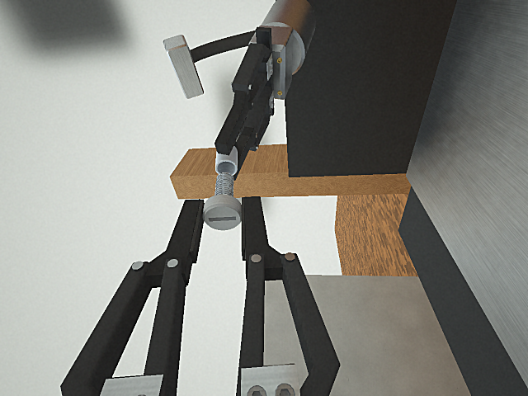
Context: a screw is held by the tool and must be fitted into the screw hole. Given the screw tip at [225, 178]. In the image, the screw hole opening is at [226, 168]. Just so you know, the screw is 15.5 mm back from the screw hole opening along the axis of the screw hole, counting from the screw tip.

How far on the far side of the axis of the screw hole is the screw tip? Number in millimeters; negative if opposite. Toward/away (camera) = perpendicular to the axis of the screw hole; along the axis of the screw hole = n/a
-4

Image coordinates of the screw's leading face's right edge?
[233, 179]

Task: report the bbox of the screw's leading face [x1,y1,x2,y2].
[216, 172, 233, 185]

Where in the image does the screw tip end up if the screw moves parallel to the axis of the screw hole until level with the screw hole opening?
[225, 164]

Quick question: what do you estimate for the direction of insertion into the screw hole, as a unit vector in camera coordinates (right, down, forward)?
[-0.08, -0.71, 0.70]

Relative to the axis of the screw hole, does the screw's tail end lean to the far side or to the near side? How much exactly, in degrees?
2.4° to the near side

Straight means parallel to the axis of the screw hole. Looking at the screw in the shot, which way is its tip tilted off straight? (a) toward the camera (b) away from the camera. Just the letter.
b

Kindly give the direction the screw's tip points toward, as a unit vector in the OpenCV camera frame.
[-0.07, -0.68, 0.73]
